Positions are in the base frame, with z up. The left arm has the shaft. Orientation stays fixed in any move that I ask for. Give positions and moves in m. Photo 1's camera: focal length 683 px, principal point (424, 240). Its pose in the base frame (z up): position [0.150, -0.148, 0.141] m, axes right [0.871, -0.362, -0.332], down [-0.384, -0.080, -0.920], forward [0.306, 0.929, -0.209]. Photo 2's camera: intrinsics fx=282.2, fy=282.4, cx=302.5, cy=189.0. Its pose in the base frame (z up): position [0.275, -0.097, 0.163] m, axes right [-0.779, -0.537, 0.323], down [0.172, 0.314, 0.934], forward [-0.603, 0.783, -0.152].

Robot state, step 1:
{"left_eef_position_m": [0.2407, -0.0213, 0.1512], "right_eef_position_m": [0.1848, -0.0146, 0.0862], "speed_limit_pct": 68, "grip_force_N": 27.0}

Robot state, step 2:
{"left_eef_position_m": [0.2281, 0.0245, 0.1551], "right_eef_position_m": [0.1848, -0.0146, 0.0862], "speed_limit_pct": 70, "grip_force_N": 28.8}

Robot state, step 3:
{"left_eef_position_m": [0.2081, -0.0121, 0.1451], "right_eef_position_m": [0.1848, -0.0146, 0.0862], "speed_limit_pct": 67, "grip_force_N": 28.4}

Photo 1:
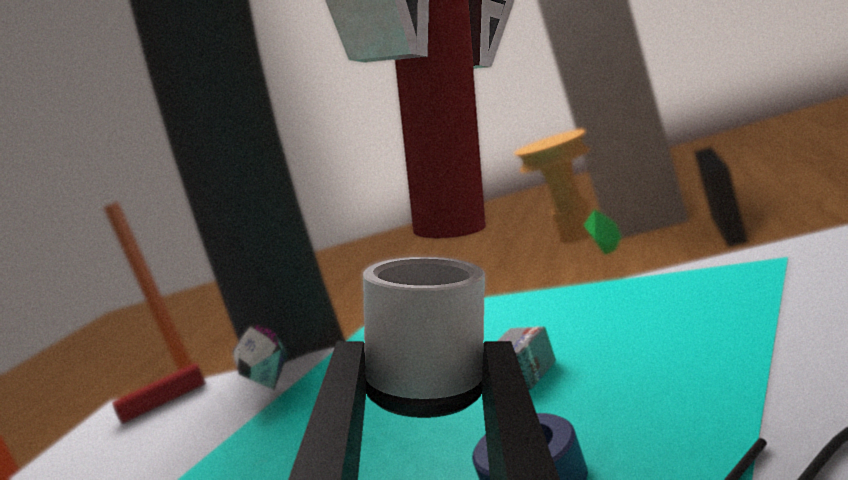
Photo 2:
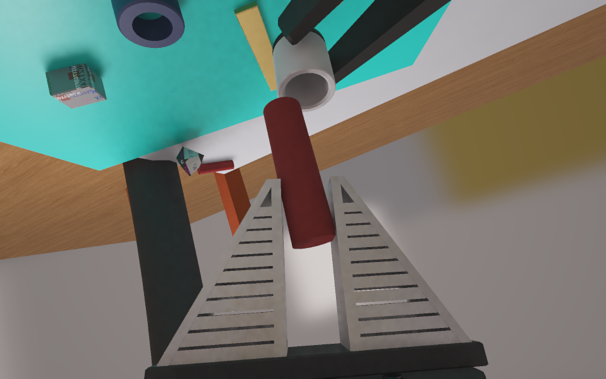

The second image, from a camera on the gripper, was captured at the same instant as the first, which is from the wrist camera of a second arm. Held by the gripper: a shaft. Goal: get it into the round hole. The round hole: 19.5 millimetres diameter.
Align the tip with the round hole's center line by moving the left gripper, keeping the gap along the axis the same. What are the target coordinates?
[0.1992, -0.0196, 0.1470]

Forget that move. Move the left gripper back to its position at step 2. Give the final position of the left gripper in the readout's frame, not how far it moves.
[0.2281, 0.0245, 0.1551]

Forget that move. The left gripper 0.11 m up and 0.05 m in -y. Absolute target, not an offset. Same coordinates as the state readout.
[0.2081, -0.0621, 0.2551]
